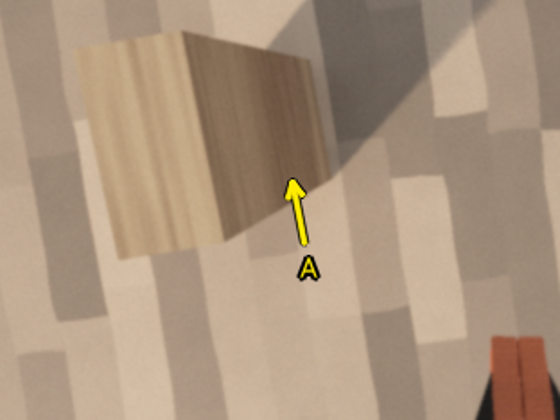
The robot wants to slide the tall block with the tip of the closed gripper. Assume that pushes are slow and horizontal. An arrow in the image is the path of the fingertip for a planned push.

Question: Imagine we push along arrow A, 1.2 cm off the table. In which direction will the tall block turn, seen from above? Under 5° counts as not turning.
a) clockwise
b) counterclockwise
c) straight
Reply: c
